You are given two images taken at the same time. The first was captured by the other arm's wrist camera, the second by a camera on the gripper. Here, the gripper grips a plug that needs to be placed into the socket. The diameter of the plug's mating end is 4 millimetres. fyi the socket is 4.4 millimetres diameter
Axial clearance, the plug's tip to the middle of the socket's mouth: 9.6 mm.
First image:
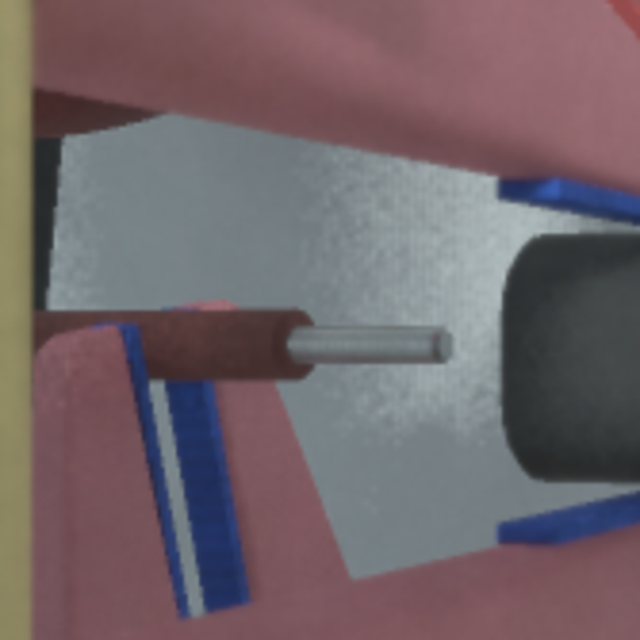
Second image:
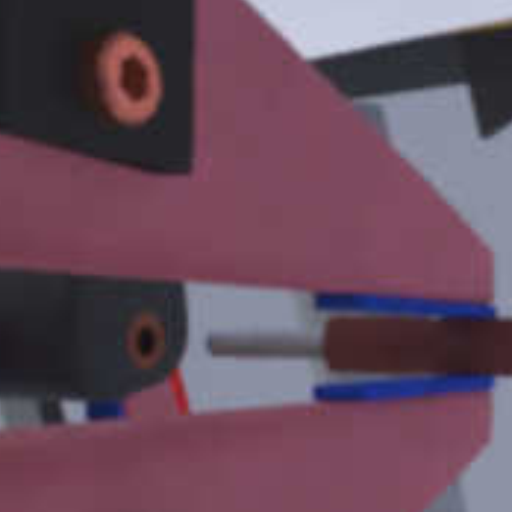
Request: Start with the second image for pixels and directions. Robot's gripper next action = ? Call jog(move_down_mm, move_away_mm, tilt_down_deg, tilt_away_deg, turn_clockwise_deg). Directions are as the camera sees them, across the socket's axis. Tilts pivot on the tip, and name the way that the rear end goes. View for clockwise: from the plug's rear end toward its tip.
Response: jog(0.0, -0.1, 0, 0, 0)
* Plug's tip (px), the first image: [447, 345]
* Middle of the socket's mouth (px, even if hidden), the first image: [531, 345]
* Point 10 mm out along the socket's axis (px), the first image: [443, 345]
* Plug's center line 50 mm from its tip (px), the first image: [47, 345]
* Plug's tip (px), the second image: [211, 342]
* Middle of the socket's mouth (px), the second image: [146, 341]
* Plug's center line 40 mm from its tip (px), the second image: [495, 347]
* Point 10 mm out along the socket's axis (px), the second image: [213, 342]
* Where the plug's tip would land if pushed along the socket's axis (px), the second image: [146, 341]
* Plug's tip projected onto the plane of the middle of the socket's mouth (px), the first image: [531, 345]
